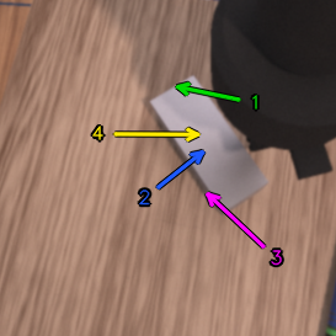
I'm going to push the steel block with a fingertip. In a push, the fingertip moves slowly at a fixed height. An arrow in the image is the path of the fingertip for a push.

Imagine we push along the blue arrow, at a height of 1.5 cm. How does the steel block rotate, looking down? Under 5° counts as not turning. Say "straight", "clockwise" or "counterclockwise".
straight
